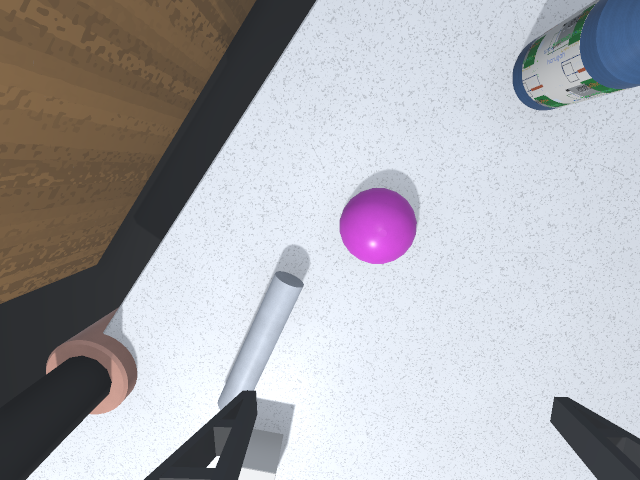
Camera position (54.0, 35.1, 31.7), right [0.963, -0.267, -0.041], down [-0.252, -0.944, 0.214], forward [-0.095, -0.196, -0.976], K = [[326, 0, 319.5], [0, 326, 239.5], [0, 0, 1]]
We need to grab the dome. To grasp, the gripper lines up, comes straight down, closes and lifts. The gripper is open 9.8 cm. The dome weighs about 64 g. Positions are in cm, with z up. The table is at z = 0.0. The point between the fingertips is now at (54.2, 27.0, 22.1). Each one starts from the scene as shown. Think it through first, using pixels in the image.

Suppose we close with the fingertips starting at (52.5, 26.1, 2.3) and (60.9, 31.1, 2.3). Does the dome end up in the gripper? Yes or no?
Open fingertips: (343, 268) and (420, 191)
Their height above the table: 2.3 cm
Way in: clear.
The fingers overlap it by 1.5 cm from their tips.
They meet a corner or a slope.
That's too steep for friction to hold.
Answer: No

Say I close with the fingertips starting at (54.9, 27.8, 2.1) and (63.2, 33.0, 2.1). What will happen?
Open fingertips: (363, 244) and (441, 163)
Their height above the table: 2.1 cm
Way in: a finger hits the dome at (365, 247).
Answer: A finger hits the dome on the way in.
